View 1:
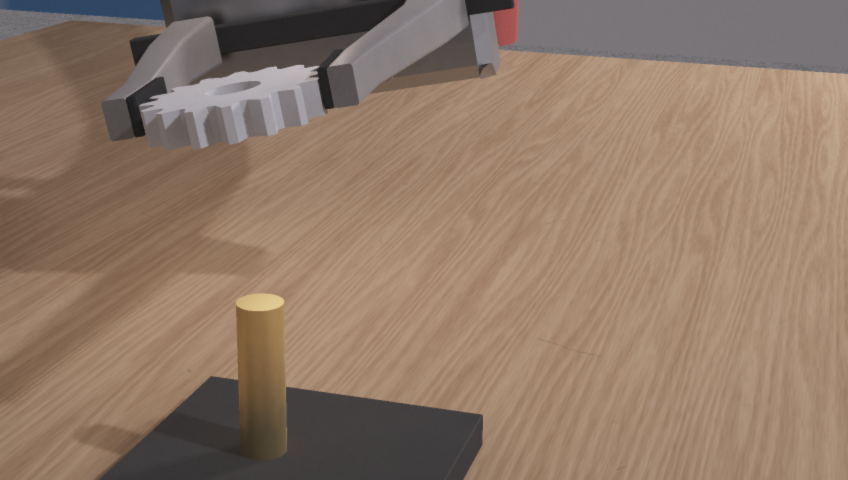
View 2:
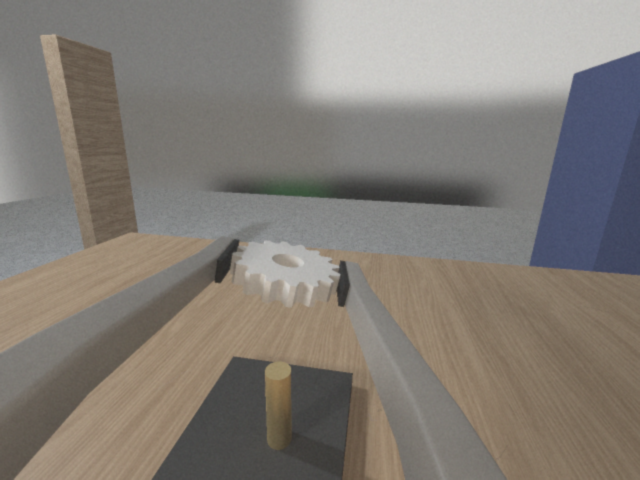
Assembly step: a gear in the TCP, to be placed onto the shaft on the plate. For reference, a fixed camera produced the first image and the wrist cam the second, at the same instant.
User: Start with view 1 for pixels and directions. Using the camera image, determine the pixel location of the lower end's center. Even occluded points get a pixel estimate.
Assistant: [240, 122]

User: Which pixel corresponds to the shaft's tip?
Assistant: [260, 302]

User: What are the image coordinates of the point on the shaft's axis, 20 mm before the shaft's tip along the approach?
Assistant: [257, 224]

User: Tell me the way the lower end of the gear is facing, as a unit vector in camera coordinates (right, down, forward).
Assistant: [0.17, 0.94, 0.30]

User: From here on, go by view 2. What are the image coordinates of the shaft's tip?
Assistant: [278, 370]

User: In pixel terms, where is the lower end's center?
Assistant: [284, 278]

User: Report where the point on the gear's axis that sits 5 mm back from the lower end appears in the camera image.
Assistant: [286, 267]

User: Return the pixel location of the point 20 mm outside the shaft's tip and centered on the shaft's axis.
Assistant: [277, 332]

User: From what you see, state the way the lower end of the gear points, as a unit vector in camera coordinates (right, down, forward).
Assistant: [-0.21, 0.94, 0.28]

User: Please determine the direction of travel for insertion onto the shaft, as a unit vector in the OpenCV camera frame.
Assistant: [-0.02, 0.96, 0.29]

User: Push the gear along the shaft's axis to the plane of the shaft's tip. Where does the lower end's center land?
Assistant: [285, 368]

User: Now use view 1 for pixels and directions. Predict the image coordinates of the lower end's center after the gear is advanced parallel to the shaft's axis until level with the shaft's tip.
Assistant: [246, 303]

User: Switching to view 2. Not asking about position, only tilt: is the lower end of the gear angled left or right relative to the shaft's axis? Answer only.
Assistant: Left

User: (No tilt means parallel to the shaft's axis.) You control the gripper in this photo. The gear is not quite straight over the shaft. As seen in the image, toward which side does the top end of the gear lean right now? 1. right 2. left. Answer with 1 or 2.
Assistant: 1

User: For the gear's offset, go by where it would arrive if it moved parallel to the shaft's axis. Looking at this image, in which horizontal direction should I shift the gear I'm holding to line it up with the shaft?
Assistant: To the left.

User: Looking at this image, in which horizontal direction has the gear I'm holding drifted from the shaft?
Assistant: To the right.
